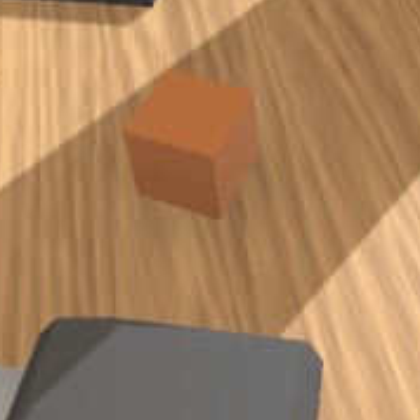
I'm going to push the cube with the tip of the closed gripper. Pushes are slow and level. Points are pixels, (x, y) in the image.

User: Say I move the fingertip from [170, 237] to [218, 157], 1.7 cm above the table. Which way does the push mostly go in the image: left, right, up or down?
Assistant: up

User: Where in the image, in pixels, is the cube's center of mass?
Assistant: [194, 143]

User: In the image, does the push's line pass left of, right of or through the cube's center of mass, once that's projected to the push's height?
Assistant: Right of it

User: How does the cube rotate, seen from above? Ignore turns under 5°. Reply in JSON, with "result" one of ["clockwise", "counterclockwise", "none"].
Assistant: {"result": "counterclockwise"}
